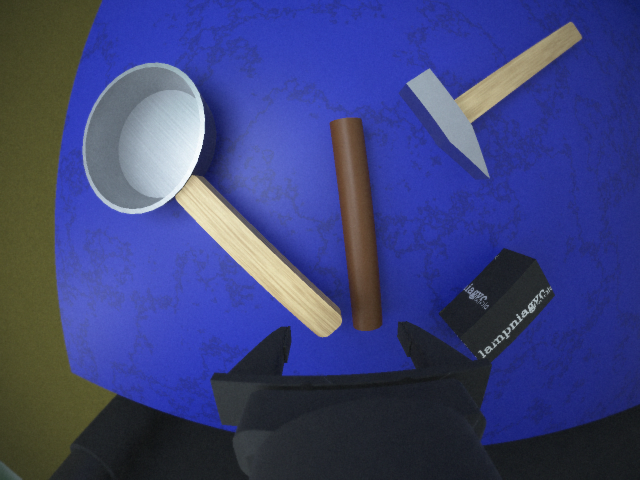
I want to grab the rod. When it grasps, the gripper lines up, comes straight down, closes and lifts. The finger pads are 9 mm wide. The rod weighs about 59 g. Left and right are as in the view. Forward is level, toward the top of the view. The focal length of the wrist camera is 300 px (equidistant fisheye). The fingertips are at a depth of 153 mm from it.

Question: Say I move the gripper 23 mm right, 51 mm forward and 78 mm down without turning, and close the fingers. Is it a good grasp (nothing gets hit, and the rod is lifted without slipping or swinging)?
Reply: Yes.
